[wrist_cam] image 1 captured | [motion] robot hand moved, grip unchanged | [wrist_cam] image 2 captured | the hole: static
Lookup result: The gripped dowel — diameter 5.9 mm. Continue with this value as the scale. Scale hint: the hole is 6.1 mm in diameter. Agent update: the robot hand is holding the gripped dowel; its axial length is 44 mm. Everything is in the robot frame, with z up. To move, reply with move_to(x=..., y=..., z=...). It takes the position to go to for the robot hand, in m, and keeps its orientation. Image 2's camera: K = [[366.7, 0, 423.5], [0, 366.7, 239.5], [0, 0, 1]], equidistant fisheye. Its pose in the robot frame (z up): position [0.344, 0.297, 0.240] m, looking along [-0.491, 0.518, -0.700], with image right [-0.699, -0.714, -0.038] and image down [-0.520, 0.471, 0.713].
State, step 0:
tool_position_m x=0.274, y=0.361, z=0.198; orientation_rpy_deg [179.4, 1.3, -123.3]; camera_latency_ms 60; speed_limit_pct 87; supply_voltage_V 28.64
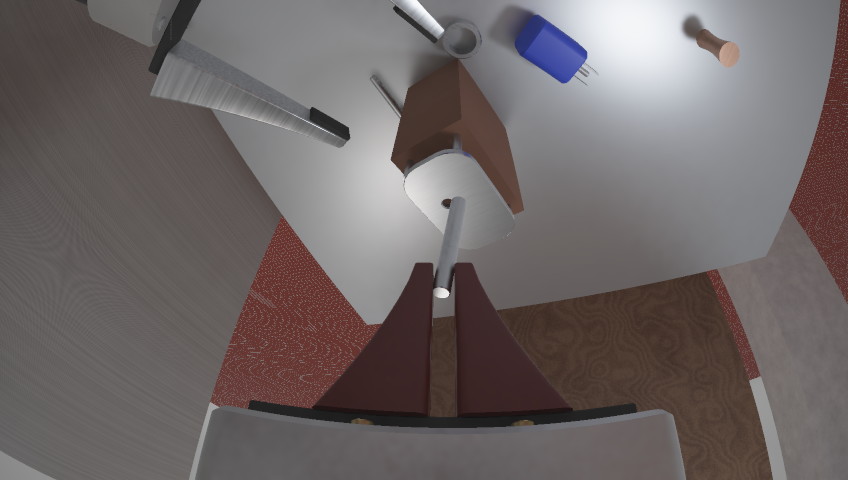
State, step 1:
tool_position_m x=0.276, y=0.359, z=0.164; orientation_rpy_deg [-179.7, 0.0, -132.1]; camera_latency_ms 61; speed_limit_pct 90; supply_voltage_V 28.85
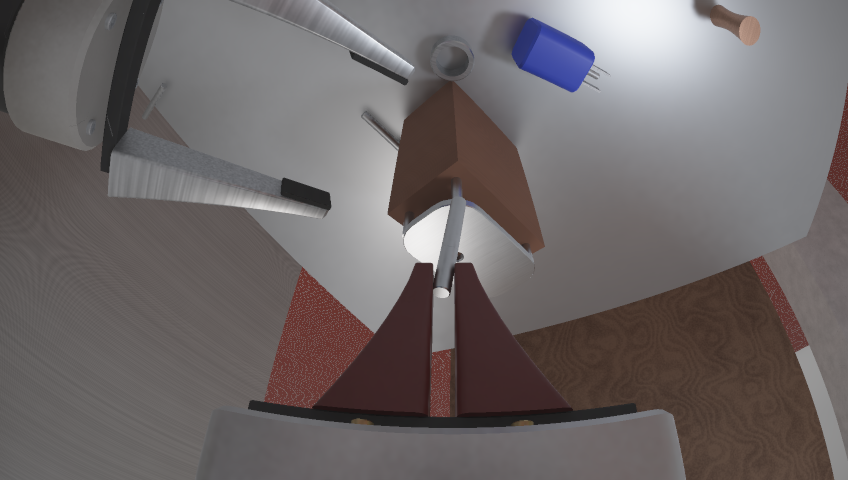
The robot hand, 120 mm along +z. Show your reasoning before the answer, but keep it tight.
Now at x=0.276, y=0.359, z=0.164
Move by x=0.000, y=0.000, z=0.120
x: 0.276 + 0.000 = 0.276
y: 0.359 + 0.000 = 0.359
z: 0.164 + 0.120 = 0.284
Answer: move_to(x=0.276, y=0.359, z=0.284)
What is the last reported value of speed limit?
90%
